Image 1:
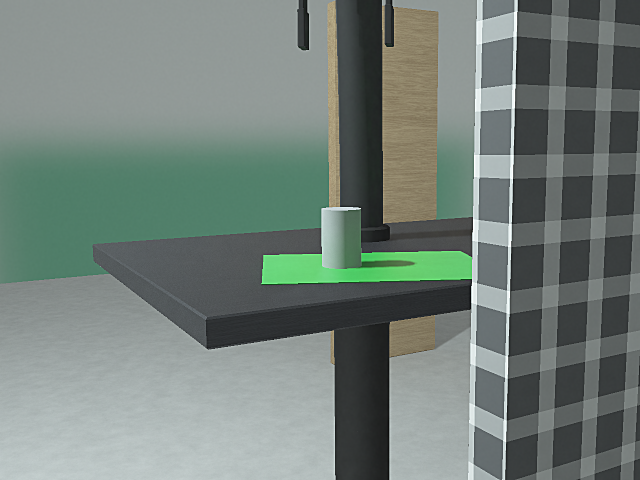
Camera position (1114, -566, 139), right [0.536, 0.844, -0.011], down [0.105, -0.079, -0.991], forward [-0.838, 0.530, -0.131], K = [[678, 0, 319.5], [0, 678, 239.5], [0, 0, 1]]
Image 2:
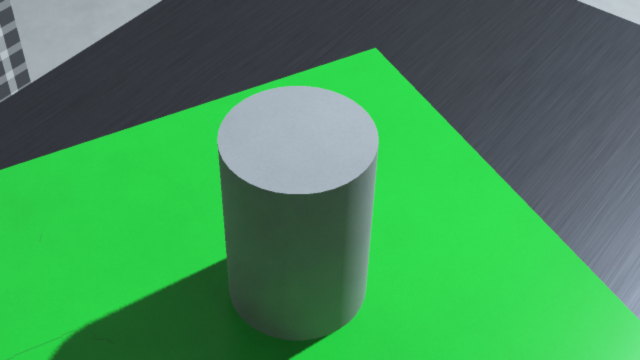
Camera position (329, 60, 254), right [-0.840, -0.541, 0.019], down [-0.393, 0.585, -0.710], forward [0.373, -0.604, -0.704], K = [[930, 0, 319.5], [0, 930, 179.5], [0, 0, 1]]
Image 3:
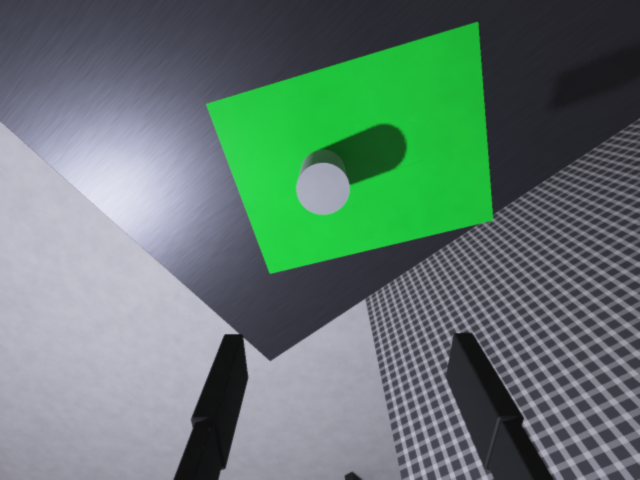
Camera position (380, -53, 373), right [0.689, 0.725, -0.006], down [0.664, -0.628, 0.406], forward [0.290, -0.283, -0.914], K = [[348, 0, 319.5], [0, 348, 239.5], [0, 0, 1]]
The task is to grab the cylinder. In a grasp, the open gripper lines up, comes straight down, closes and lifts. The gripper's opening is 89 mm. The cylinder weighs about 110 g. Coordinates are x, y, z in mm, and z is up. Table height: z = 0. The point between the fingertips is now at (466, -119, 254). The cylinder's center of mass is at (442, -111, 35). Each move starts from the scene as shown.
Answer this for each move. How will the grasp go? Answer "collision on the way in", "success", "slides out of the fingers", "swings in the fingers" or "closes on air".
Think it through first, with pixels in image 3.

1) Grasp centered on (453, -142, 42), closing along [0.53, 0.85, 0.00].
Open fingertips: (264, 218) and (351, 201)
Their height above the table: 42 mm
Way in: clear.
The fingers overlap it by 28 mm from their tips.
They meet a corner or a slope.
That's too steep for friction to hold.
Answer: slides out of the fingers

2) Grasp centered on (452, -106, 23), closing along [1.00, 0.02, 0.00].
Open fingertips: (302, 149) and (362, 210)
Their height above the table: 23 mm
Way in: clear.
The fingers overlap it by 46 mm from their tips.
Width at the pads: 47 mm
Once gripped, the pads press on it head-on.
Weight: about 110 g
Center of mass: (322, 180), 5 mm horizontally from the middle of where it's gripped
The pads can hold that.
Answer: success
